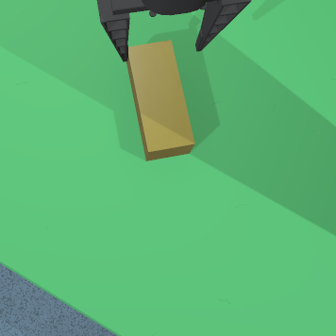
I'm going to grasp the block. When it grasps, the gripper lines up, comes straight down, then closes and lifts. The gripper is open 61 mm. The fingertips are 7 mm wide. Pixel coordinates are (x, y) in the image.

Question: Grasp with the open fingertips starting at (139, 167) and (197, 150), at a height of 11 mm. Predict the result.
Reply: A finger catches its edge, and pushes it aside.
